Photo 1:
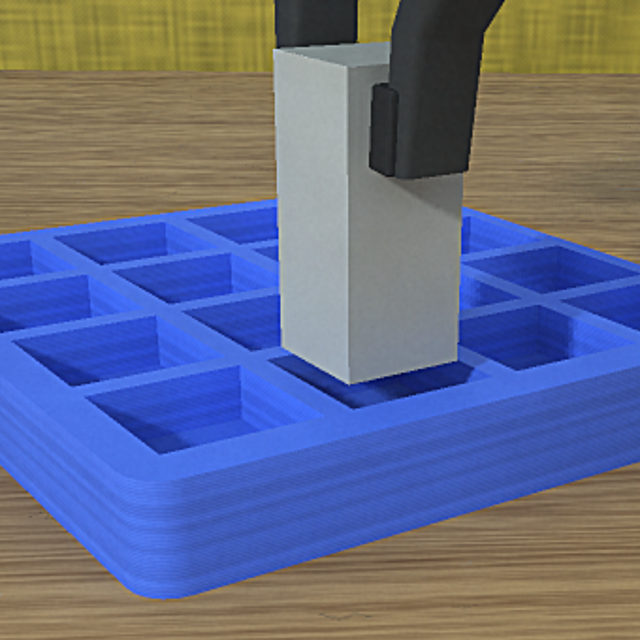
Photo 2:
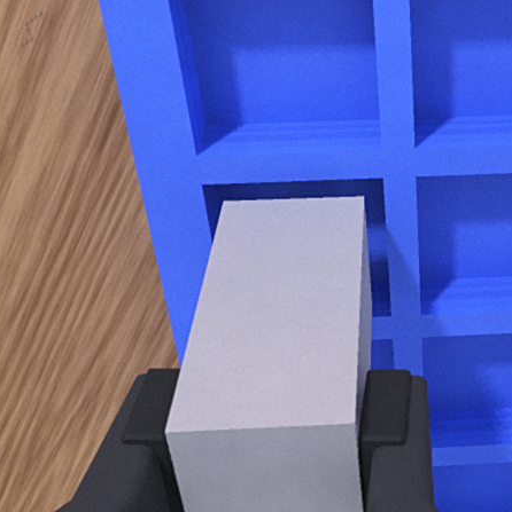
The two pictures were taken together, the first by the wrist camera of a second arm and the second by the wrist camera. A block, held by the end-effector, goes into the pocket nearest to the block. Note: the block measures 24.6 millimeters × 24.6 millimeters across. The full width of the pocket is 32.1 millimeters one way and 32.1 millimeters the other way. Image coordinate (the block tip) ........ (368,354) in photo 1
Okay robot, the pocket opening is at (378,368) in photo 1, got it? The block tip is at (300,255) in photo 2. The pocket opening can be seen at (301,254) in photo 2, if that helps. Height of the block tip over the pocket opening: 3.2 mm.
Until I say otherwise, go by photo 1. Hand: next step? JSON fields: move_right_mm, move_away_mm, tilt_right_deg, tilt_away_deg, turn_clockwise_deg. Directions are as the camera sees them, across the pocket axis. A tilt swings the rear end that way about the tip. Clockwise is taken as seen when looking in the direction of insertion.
{"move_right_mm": 1.9, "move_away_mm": 0.9, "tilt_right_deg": 0, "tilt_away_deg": 0, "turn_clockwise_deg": 0}
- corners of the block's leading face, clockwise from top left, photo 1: (281,347), (386,326), (457,360), (348,385)
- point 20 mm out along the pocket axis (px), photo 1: (378,268)
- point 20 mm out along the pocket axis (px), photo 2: (293,322)
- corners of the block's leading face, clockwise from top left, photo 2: (223,201), (364,196), (372,304), (241,309)
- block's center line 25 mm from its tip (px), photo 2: (289,344)
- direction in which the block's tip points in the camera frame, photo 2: [-0.07, -0.57, 0.82]
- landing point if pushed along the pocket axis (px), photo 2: (302,245)
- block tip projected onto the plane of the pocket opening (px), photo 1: (368,369)
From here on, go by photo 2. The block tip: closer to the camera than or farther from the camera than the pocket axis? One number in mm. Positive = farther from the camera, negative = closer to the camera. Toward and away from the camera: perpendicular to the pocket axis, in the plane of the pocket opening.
-2.1
